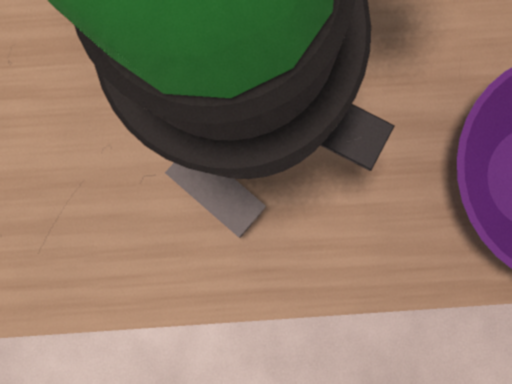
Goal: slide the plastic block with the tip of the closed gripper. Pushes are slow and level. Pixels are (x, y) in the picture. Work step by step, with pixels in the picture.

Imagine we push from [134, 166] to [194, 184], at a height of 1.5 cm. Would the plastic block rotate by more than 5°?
Center of mass: [217, 192]
The line of the push goes through the center of mass.
That leaves almost no lever to turn it.
Answer: No.
